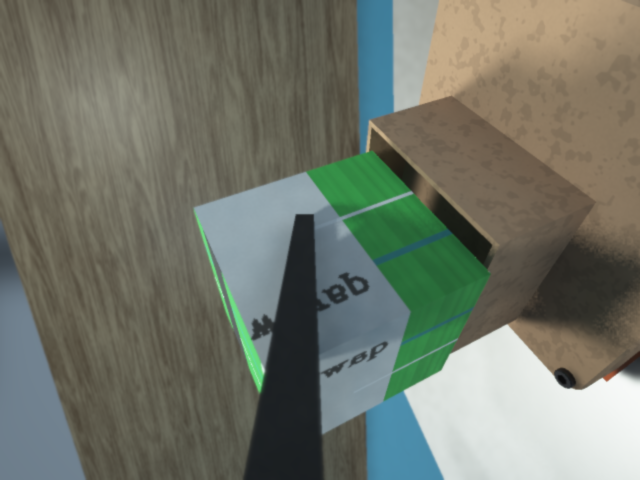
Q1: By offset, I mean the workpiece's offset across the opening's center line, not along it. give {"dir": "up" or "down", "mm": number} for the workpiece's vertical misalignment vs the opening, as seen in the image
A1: {"dir": "down", "mm": 6.1}
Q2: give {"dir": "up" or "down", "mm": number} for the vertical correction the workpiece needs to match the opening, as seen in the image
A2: {"dir": "up", "mm": 6.1}
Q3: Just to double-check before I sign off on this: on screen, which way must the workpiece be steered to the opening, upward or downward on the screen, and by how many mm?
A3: Upward, 6.1 mm
